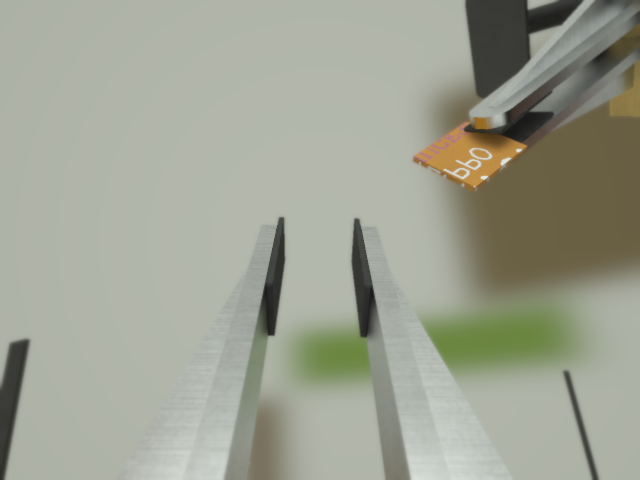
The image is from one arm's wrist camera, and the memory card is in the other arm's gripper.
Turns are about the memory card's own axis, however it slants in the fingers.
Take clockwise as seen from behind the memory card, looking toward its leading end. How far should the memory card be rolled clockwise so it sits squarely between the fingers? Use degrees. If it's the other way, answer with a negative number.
+21
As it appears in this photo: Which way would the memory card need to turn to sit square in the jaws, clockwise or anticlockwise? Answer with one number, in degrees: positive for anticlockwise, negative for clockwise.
+21
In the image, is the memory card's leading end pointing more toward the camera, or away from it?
Toward
